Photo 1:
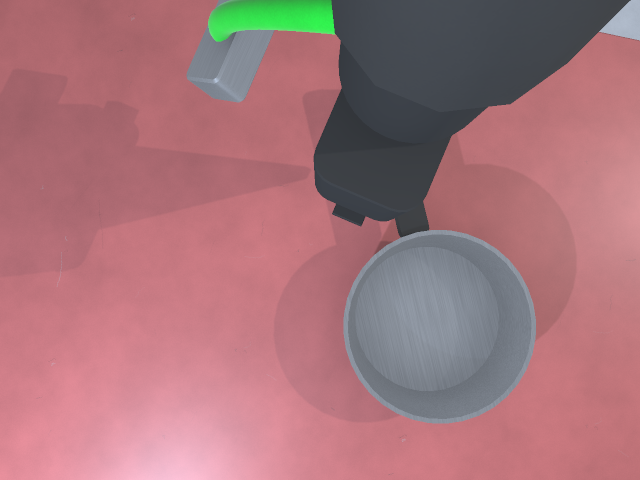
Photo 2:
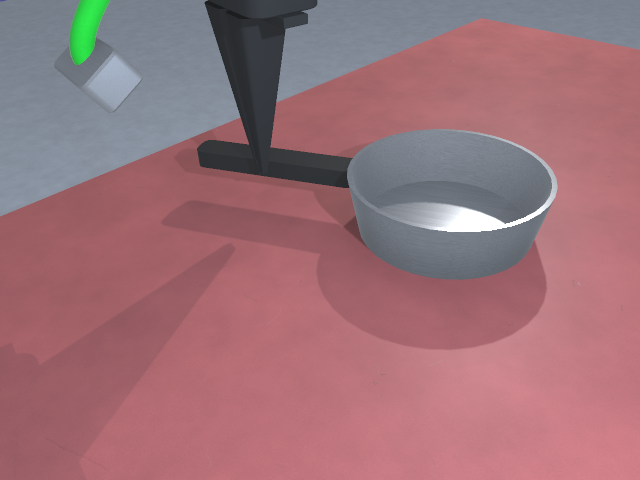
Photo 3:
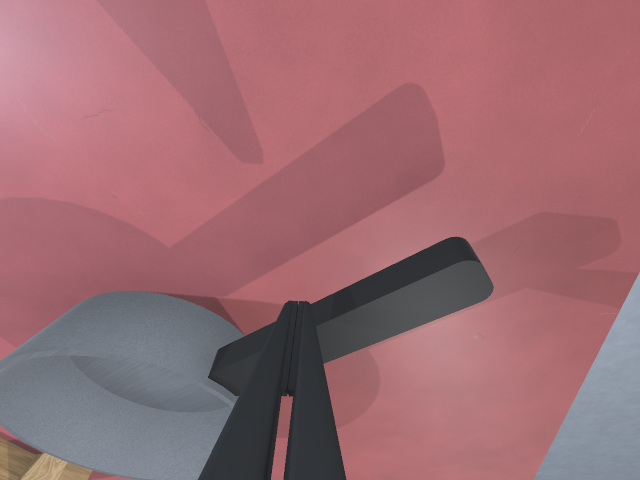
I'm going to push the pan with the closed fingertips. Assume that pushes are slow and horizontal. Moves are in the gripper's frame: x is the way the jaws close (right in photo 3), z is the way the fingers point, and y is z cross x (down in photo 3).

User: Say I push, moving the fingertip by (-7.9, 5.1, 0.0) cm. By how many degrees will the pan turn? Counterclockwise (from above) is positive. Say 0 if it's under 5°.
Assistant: 13

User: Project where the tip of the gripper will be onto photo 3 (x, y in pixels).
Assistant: (137, 371)

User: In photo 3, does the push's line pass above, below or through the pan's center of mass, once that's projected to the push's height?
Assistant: Above it

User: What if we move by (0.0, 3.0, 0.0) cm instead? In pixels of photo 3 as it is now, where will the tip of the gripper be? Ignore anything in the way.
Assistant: (300, 351)

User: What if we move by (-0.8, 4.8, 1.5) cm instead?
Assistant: (288, 348)
